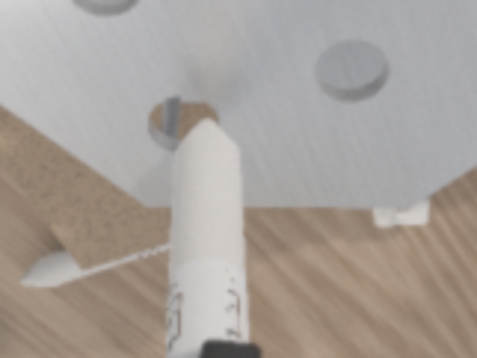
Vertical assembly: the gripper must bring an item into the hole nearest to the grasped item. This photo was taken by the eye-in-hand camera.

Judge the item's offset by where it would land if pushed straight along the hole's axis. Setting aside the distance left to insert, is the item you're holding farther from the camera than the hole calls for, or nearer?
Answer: Nearer
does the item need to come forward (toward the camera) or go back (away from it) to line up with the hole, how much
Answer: back, 1.8 mm
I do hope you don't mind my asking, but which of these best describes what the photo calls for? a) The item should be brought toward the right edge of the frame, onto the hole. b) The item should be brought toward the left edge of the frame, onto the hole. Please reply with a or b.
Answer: b
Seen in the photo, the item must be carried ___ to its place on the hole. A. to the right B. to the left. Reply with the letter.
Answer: B
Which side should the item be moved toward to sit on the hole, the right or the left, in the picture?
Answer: left
